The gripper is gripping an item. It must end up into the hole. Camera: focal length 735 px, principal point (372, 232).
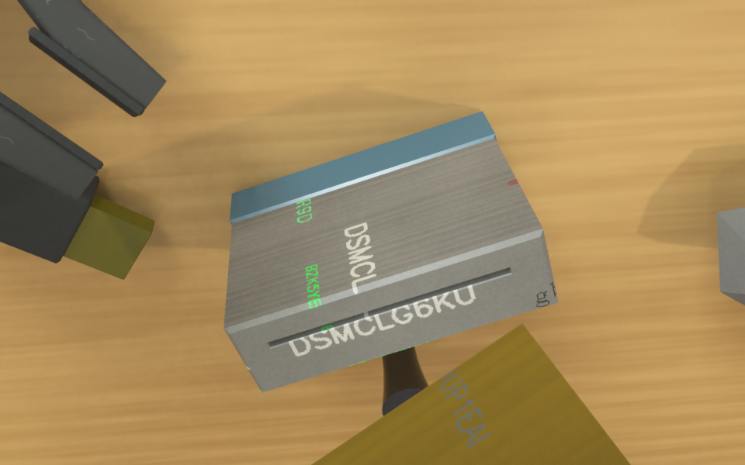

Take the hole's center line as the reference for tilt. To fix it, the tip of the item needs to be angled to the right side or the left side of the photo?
It needs to be angled to the right side.
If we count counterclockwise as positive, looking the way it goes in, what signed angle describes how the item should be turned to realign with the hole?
-15°
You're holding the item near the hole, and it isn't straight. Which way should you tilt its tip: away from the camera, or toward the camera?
toward
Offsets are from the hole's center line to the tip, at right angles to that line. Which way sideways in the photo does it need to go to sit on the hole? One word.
right
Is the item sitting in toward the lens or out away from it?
in
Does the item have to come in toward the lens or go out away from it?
out
